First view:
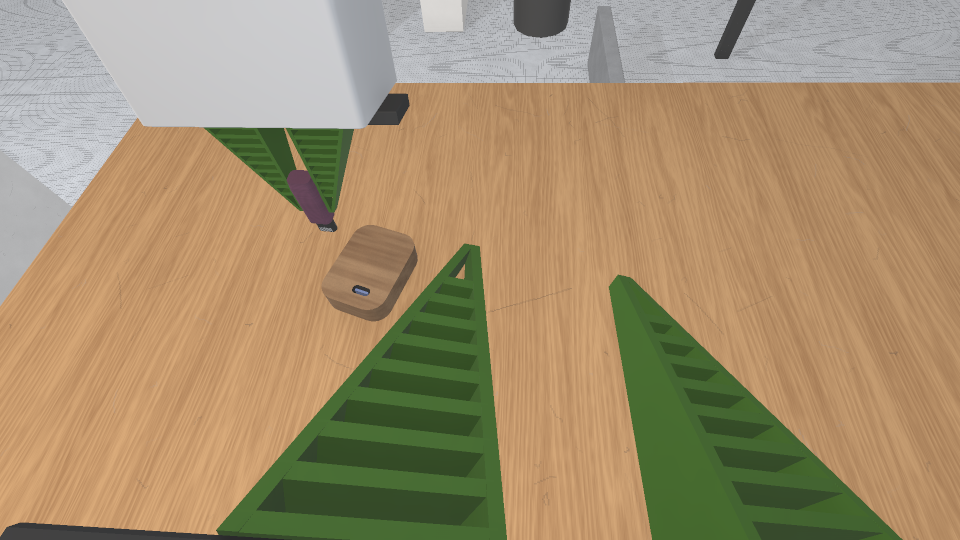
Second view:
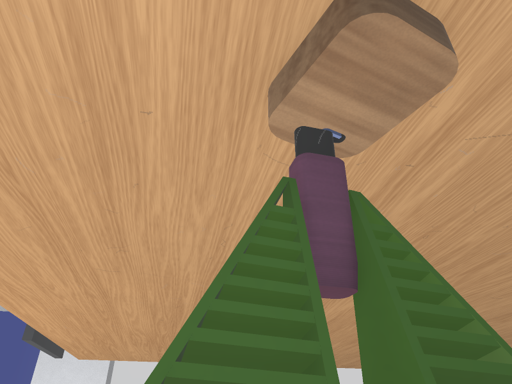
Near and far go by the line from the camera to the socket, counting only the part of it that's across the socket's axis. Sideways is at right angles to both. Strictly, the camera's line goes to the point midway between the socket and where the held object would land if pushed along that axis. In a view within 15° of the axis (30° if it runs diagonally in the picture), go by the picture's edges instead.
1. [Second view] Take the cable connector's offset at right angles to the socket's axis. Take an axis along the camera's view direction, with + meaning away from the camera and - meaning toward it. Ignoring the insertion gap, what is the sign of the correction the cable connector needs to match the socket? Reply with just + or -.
+

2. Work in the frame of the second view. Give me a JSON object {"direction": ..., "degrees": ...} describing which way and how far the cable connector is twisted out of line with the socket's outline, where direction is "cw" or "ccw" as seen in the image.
{"direction": "ccw", "degrees": 14}

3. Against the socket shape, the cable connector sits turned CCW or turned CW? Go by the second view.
CCW

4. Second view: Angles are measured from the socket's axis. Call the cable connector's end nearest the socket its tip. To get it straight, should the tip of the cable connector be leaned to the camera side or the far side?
Lean it 2° to the far side.

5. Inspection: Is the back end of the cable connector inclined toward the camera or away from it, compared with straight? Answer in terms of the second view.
The back end is inclined 2° away from the camera.

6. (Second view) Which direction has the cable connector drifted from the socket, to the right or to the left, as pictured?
It has drifted to the left.

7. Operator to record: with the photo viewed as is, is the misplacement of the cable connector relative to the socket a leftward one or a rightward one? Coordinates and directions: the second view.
Leftward

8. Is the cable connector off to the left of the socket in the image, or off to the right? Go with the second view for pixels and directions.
It's off to the left.
